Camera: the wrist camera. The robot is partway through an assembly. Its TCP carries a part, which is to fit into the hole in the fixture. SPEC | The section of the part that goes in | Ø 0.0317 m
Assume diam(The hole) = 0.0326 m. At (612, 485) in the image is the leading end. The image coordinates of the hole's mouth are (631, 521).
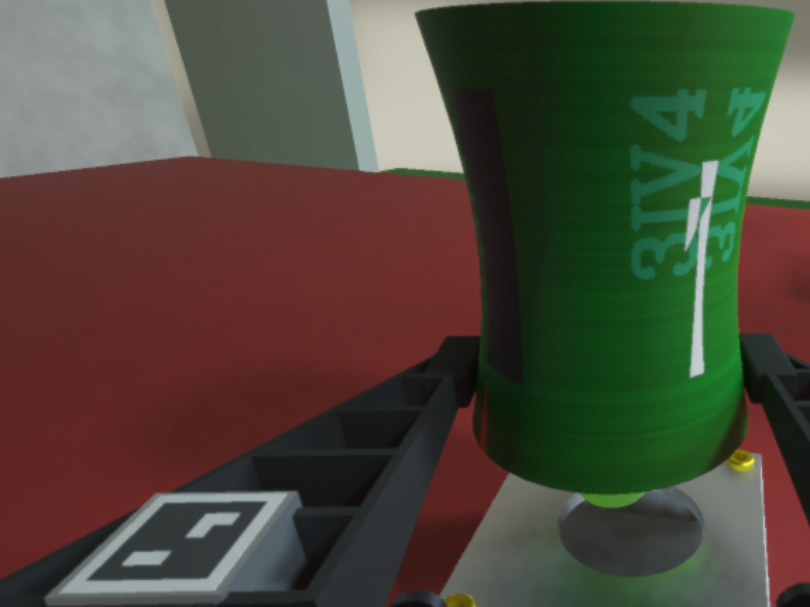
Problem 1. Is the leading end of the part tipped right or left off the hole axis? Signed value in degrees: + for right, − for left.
0.1
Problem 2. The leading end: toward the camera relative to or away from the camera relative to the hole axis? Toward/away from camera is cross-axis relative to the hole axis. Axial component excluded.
away
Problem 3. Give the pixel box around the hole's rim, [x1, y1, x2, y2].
[558, 476, 704, 577]
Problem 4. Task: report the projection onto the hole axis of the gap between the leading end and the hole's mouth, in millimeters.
4.2 mm
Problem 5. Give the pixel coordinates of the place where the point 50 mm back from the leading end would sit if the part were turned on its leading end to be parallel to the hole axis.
(609, 276)
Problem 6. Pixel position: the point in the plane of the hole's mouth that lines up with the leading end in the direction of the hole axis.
(612, 500)
